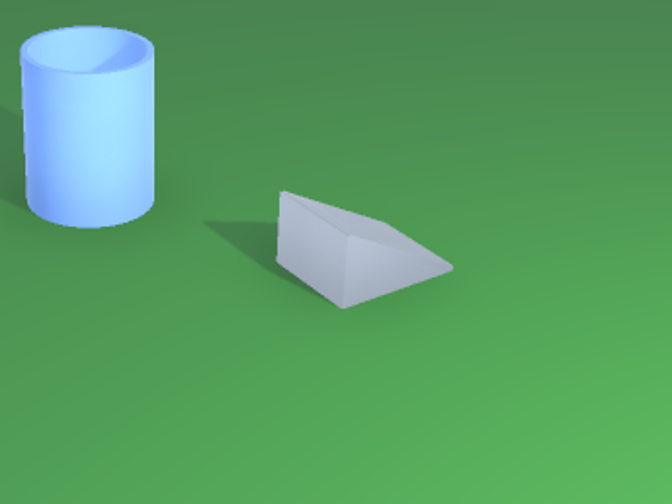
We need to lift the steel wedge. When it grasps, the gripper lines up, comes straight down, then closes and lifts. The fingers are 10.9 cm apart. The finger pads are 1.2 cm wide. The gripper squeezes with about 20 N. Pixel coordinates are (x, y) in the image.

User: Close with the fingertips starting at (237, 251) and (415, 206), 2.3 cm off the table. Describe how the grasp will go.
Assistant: It slips out of the fingers as they lift.
